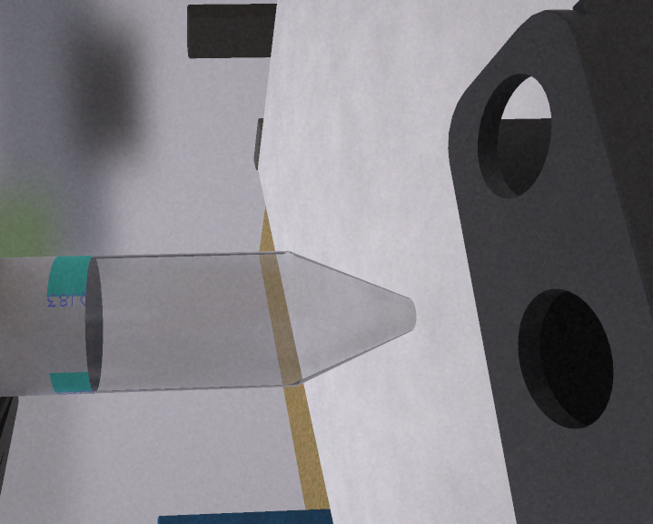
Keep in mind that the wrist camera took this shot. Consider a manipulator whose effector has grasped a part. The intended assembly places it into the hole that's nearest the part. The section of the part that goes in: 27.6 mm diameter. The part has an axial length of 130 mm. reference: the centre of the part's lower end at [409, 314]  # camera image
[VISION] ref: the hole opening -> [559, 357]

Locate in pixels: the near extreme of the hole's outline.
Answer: [612, 359]

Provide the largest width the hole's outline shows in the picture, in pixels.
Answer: 142 px

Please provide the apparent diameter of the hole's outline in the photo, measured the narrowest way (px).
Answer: 92 px

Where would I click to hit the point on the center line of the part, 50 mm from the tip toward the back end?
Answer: [167, 321]

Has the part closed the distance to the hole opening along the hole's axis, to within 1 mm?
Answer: no

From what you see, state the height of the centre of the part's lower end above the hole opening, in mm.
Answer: 34.4 mm

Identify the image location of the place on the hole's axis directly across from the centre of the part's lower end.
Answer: [402, 362]

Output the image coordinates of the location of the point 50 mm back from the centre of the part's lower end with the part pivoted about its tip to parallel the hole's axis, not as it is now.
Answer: [167, 321]

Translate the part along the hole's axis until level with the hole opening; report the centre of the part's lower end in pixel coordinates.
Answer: [571, 309]

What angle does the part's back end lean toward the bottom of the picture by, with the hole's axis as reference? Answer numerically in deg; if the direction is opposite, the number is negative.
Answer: 0

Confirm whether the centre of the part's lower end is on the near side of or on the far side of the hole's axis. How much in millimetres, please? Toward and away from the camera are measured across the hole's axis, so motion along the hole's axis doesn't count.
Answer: near side, 5.4 mm

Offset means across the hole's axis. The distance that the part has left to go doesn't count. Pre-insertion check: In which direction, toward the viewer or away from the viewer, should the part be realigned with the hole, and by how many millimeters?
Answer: Away from the viewer, 5.4 mm
